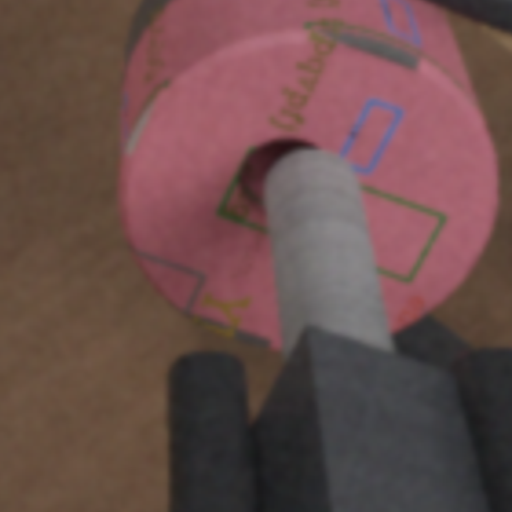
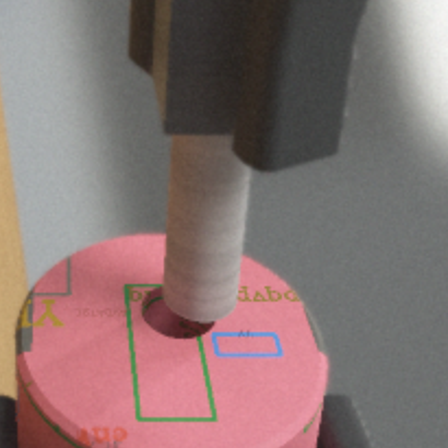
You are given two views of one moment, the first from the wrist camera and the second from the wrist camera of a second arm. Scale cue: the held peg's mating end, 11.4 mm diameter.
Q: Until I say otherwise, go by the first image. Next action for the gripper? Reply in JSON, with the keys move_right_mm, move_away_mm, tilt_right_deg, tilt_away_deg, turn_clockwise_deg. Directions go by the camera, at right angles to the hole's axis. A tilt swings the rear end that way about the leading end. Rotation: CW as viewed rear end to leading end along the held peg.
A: {"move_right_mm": -2.9, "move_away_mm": 1.4, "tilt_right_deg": 0, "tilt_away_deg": 0, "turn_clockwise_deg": 0}
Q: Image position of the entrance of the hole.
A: [286, 178]
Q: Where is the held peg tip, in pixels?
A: [311, 190]
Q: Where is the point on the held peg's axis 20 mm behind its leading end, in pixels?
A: [331, 309]
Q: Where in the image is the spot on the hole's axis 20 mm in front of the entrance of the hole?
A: [301, 292]
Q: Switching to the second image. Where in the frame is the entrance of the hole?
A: [178, 310]
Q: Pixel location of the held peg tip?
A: [199, 294]
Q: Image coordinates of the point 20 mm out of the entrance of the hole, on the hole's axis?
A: [186, 206]
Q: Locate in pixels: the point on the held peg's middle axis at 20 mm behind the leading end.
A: [208, 186]
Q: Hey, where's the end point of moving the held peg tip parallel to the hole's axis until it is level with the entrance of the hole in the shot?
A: [197, 318]
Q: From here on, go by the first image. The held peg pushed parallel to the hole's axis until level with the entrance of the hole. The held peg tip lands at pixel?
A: [308, 165]
